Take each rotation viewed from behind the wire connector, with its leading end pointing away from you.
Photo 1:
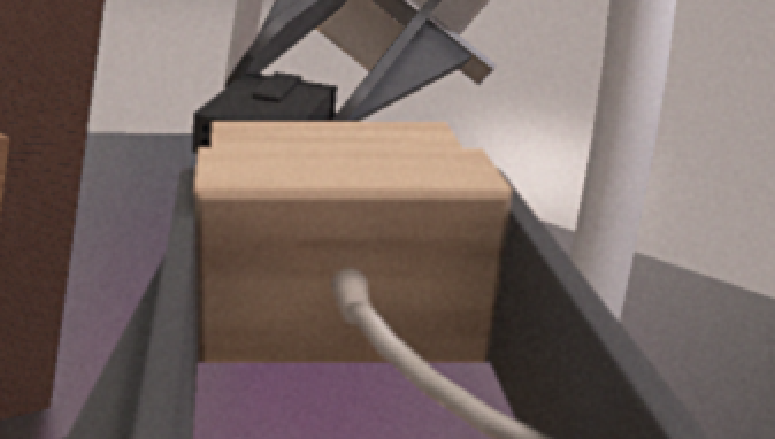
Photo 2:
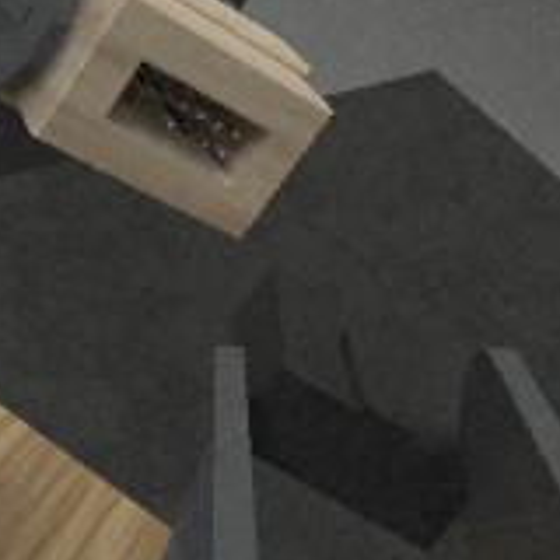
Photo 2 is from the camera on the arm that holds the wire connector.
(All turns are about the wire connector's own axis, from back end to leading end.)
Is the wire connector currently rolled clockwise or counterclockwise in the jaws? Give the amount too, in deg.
Clockwise, 32 degrees
